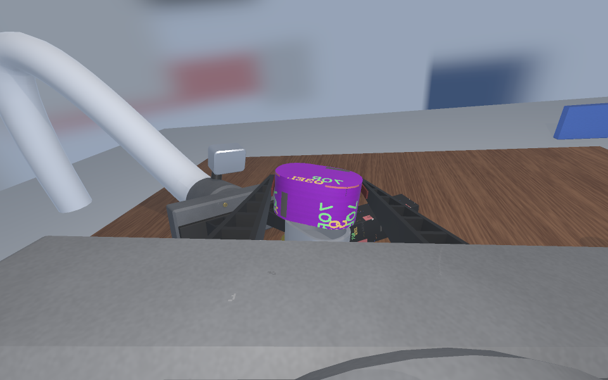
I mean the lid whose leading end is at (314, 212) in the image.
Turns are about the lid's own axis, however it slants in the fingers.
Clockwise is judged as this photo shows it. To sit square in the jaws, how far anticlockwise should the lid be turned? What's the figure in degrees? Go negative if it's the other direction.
18
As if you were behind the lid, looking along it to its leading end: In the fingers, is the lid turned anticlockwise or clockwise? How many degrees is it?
clockwise, 18°
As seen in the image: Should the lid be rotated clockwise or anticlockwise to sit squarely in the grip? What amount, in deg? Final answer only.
anticlockwise, 18°
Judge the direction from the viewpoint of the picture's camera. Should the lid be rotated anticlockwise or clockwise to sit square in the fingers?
anticlockwise
